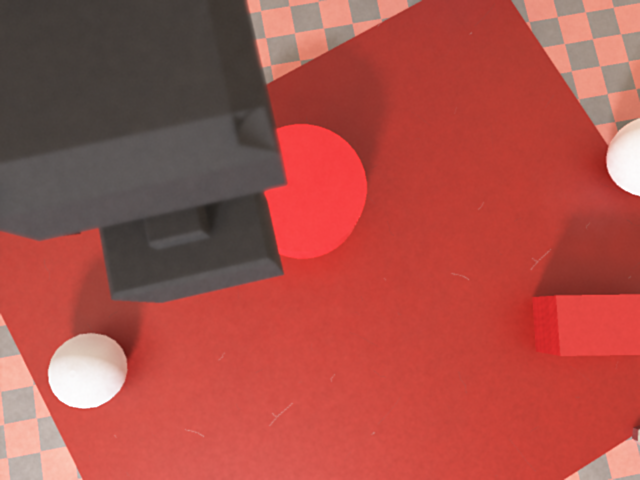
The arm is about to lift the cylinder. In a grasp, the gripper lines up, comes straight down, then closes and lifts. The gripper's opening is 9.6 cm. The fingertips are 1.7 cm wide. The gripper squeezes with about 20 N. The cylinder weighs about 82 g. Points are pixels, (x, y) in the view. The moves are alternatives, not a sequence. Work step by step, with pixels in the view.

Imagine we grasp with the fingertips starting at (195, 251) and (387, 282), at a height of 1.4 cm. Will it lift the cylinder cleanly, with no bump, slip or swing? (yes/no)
Way in: clear.
The fingers overlap it by 1.6 cm from their tips.
They only catch its edge, so the first finger pushes it aside.
Answer: no

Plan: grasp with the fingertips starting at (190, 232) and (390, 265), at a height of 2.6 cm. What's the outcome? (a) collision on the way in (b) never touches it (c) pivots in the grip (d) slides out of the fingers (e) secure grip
Way in: clear.
The fingers overlap it by 0.5 cm from their tips.
They meet a corner or a slope.
That's too steep for friction to hold.
Answer: d

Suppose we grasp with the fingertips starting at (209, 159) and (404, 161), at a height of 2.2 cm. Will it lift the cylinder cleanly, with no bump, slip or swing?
Way in: clear.
The fingers overlap it by 0.9 cm from their tips.
Width at the pads: 5.8 cm
Once gripped, the pads press on it about 20° from head-on.
Weight: about 82 g
Center of mass: (302, 194), 1.5 cm horizontally from the middle of where it's gripped
The pads can hold that.
Answer: Yes

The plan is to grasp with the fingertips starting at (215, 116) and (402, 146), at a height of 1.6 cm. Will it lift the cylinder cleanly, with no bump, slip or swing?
Way in: clear.
The fingers overlap it by 1.4 cm from their tips.
They only catch its edge, so the first finger pushes it aside.
Answer: No

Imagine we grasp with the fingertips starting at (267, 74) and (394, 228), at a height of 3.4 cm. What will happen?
Way in: clear.
Between the pads: nothing. They close 0.3 cm short of it.
Answer: The fingers miss it, and close on air.
